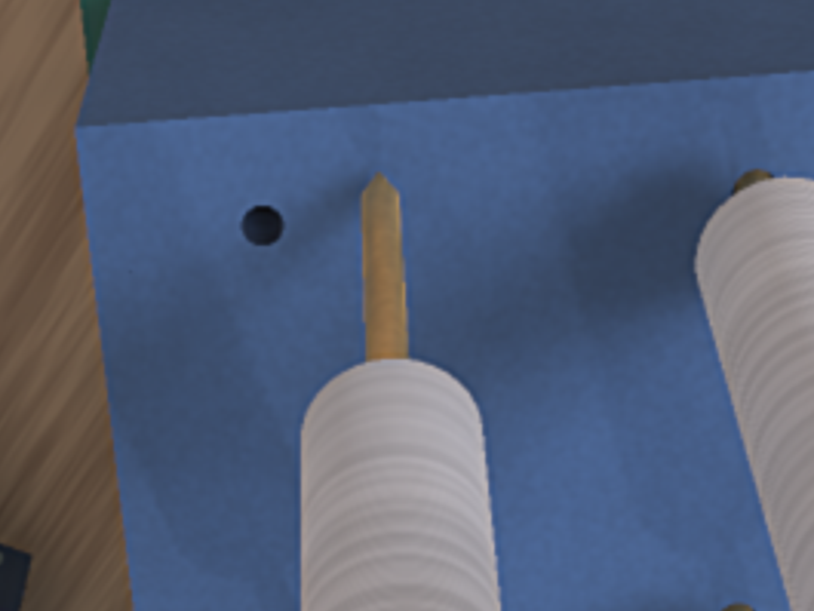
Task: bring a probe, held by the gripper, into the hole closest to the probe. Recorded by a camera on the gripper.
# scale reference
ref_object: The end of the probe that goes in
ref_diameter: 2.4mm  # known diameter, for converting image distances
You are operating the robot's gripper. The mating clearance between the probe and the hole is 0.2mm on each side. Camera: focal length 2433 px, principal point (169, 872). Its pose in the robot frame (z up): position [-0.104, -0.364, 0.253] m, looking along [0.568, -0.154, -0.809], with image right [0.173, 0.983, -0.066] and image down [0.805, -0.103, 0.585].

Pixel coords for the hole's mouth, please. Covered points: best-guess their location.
(262, 225)

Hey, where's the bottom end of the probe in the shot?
(378, 174)

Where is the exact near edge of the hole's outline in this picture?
(263, 205)

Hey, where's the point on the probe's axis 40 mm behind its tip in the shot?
(395, 519)

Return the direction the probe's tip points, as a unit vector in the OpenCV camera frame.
[0.04, -0.66, 0.75]

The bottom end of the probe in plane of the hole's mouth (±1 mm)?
Yes

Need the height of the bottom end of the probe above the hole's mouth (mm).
0.2 mm

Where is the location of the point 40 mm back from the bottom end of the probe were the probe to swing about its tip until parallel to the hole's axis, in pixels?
(381, 453)

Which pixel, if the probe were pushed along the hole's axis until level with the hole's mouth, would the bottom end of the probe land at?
(378, 173)

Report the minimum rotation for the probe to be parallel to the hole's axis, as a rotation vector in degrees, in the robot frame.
[0, -6, 0]

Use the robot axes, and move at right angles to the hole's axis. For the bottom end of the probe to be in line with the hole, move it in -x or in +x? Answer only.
+x

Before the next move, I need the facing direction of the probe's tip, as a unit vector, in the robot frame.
[-0.10, -0.01, -1.00]

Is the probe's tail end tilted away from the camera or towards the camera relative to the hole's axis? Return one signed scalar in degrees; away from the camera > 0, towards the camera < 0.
5

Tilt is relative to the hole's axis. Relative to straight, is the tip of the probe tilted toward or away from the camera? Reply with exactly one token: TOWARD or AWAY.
TOWARD

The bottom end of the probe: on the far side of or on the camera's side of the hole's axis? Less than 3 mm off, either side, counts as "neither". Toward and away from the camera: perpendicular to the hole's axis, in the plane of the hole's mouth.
Camera's side

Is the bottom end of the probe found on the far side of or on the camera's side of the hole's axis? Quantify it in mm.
Camera's side, 3.7 mm

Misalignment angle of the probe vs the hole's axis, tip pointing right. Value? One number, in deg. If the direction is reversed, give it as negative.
-1

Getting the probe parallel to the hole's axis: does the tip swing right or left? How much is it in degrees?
Right, 1°

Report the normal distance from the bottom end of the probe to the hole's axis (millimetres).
8.2 mm
